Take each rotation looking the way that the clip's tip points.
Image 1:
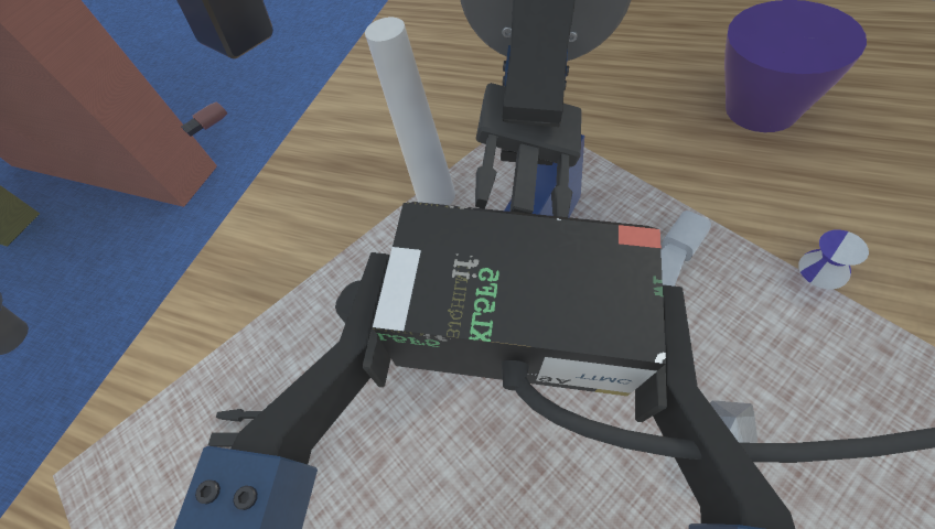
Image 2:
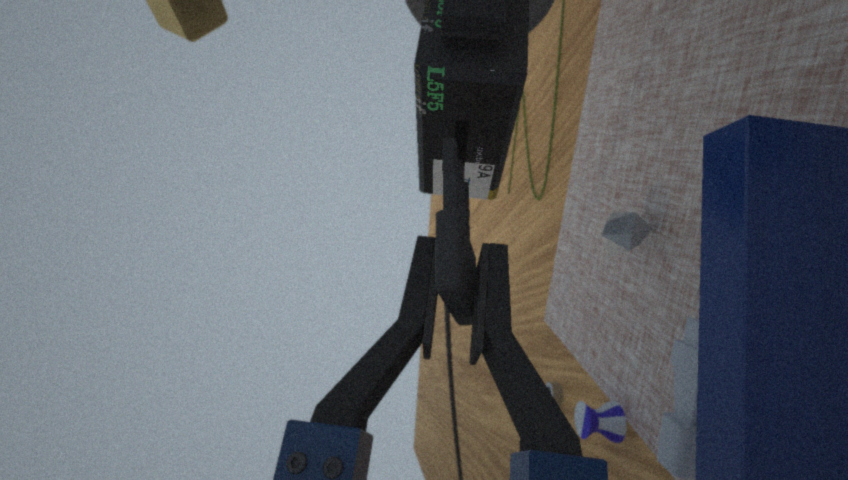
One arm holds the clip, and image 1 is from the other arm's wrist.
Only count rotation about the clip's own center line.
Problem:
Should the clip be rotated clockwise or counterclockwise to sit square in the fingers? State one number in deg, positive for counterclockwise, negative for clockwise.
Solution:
-13
